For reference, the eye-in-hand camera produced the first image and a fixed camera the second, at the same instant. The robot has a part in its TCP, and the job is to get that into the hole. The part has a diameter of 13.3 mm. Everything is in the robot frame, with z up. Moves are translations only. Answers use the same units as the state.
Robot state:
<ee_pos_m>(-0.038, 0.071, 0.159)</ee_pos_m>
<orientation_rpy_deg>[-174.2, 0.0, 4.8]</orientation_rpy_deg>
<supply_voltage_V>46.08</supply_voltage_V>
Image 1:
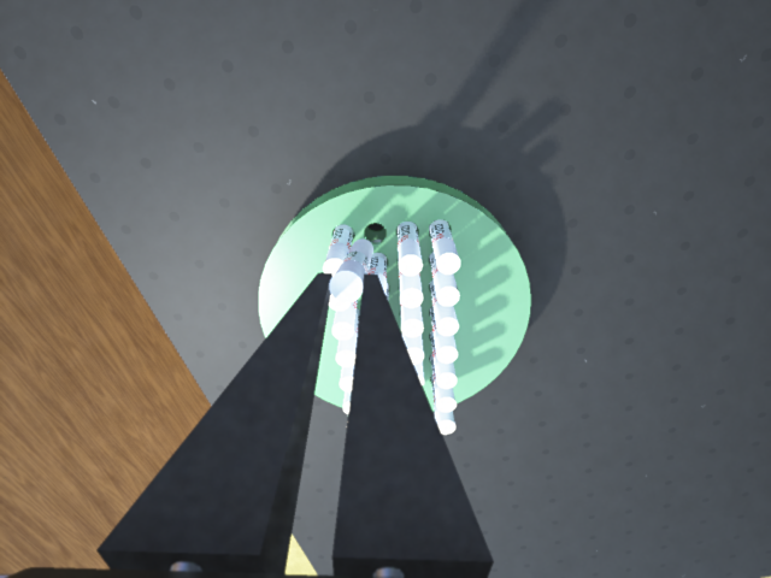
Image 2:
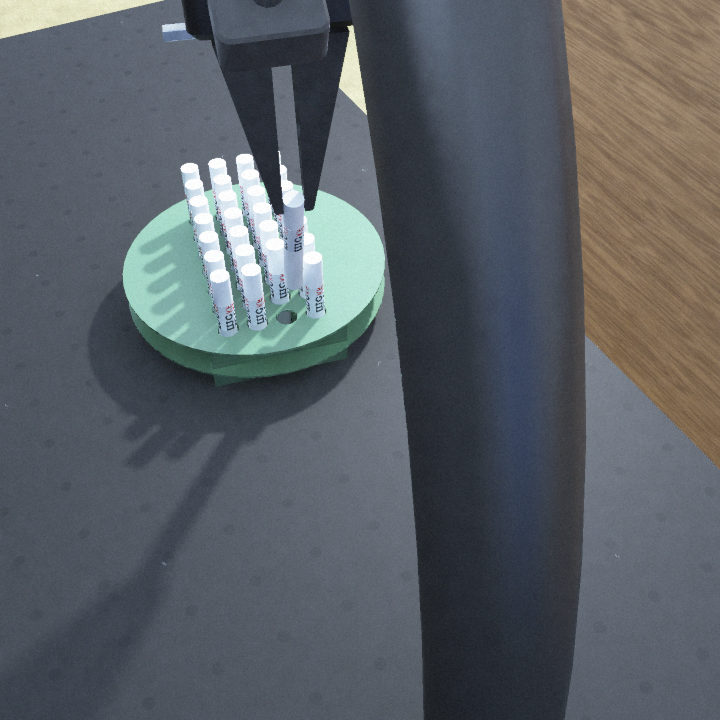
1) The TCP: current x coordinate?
-0.038
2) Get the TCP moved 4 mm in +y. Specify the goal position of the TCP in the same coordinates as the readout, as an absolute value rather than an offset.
(-0.038, 0.075, 0.159)
